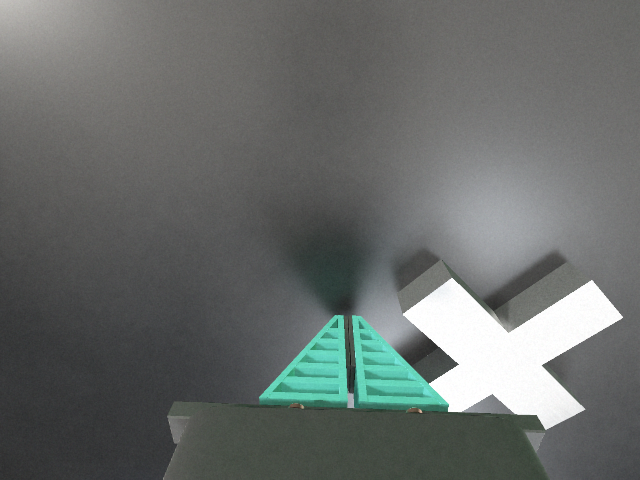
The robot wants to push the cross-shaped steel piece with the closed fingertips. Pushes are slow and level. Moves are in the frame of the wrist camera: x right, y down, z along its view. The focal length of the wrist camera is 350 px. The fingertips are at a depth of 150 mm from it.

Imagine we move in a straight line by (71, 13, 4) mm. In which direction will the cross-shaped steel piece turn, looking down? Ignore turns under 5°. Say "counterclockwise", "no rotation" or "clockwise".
no rotation

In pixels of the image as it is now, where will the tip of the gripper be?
(508, 356)

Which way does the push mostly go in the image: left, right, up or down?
right

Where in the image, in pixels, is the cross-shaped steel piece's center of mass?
(492, 352)
